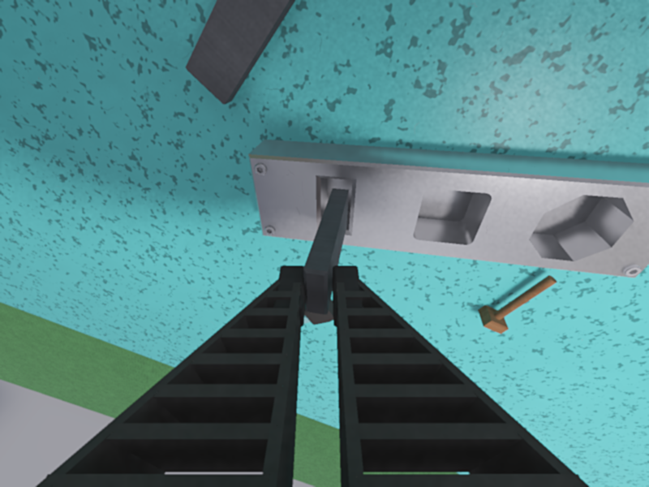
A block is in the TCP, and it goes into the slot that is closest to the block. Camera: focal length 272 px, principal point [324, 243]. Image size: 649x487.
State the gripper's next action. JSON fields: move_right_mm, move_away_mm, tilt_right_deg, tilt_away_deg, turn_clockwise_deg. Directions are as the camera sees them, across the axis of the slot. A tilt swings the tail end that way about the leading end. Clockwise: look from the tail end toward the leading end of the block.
{"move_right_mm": -2.2, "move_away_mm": 1.3, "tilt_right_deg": 1, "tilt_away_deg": 0, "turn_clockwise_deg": 0}

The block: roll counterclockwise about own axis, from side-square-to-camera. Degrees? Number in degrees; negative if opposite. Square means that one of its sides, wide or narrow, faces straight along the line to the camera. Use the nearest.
11

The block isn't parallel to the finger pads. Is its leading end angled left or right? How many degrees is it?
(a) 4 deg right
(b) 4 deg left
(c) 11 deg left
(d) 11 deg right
d
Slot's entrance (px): [335, 207]
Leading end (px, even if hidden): [340, 207]
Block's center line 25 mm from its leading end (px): [330, 241]
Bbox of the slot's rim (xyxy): [319, 179, 352, 232]
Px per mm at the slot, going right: 2.2
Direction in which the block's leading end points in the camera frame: [0.19, -0.61, 0.77]
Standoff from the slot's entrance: 1.2 mm
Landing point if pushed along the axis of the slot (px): [340, 206]
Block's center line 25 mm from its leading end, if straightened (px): [331, 241]
